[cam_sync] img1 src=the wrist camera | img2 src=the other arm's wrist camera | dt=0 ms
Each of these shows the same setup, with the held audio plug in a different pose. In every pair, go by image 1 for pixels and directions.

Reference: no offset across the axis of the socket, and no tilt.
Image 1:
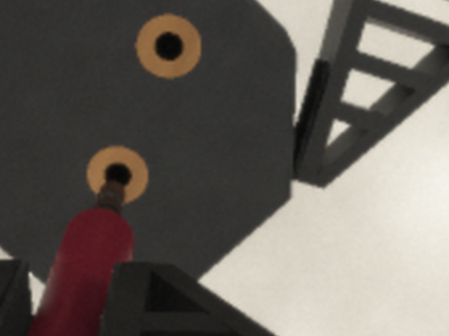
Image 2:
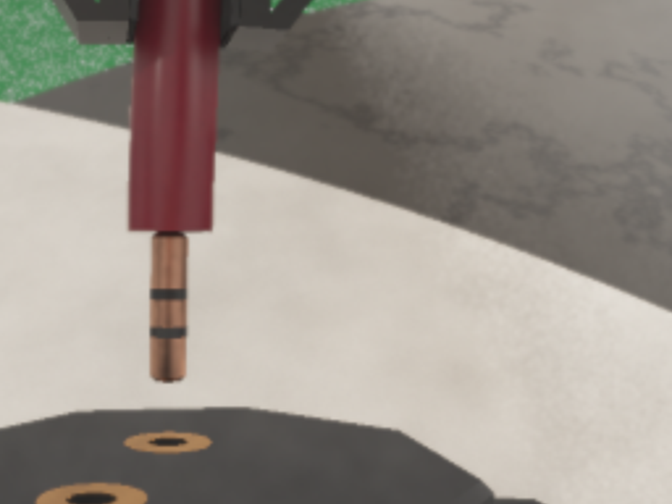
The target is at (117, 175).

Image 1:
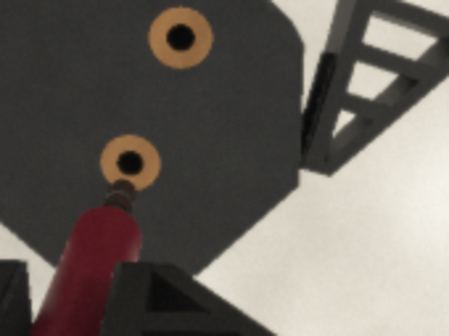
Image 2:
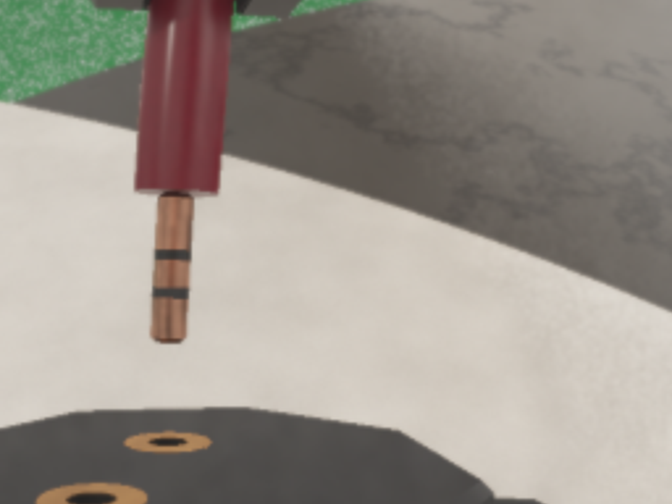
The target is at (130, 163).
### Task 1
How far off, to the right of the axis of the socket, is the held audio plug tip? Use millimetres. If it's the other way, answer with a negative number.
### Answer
0.0
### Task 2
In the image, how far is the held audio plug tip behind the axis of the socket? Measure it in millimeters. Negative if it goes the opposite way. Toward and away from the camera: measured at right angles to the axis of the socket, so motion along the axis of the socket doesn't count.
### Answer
0.0

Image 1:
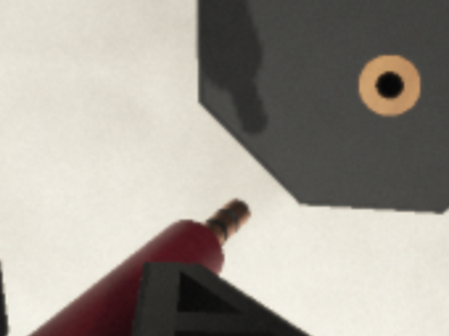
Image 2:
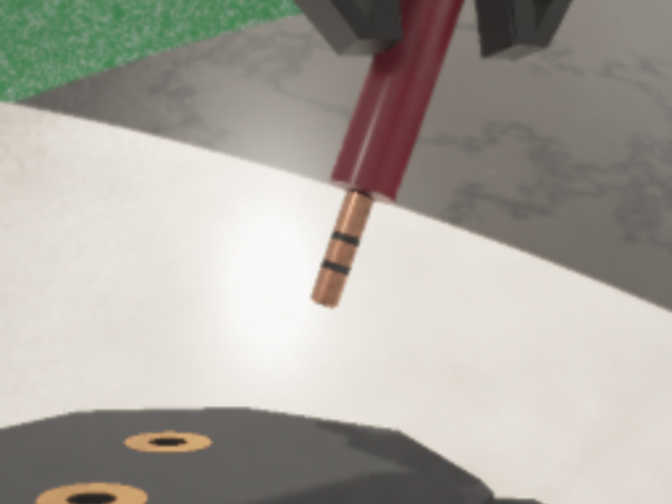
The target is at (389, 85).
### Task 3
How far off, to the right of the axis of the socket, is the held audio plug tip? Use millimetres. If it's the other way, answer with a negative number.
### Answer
-19.3
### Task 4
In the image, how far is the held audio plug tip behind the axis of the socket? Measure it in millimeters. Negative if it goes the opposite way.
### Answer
13.4

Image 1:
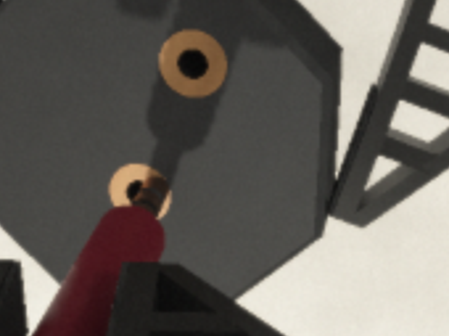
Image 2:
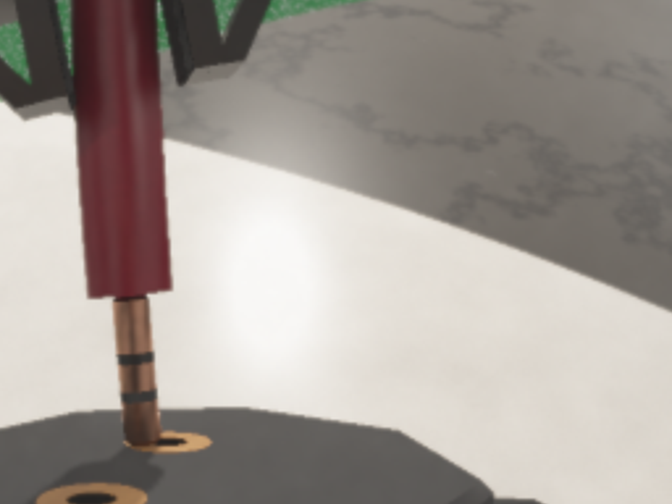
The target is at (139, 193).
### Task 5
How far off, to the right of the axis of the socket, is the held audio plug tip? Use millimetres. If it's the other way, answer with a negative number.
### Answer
2.4
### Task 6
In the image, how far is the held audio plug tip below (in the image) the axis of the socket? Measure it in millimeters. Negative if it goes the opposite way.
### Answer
-1.4
